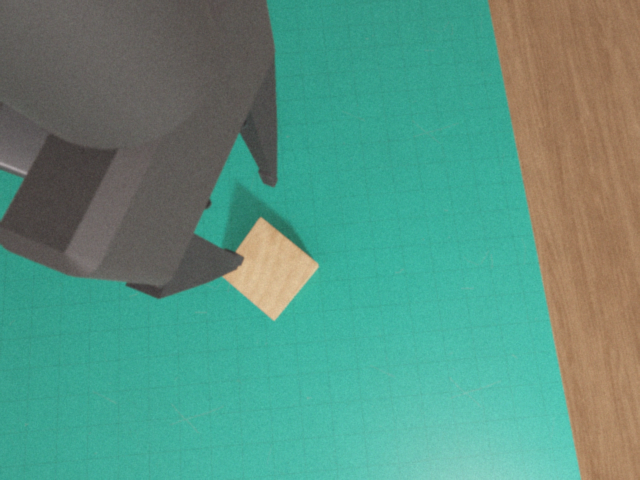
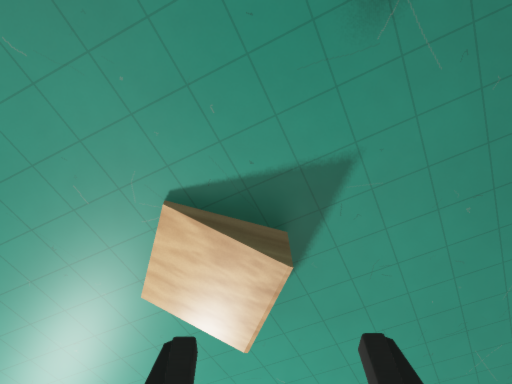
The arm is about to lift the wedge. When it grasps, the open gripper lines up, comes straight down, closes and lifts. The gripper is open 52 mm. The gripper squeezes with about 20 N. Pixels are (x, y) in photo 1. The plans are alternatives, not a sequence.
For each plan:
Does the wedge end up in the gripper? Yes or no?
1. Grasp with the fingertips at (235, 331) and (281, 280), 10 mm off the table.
No
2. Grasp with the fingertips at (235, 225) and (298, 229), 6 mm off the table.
No
